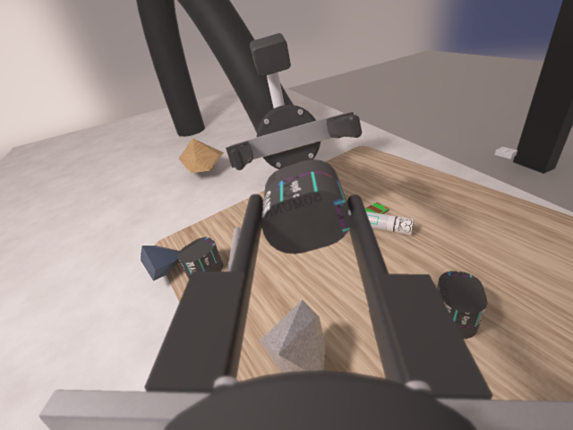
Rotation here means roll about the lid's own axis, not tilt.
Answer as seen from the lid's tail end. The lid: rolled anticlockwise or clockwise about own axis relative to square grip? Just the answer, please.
anticlockwise
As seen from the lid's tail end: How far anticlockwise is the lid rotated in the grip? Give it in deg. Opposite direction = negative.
19
